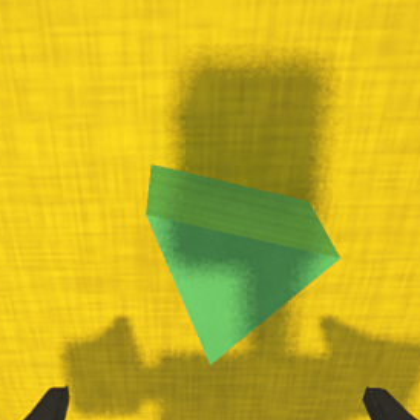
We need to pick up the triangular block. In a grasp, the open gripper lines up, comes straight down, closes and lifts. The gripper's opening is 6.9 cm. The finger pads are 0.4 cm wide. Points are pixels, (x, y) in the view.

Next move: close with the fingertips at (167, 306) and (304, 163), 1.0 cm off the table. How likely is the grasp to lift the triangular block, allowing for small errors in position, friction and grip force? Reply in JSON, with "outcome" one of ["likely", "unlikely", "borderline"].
{"outcome": "borderline"}
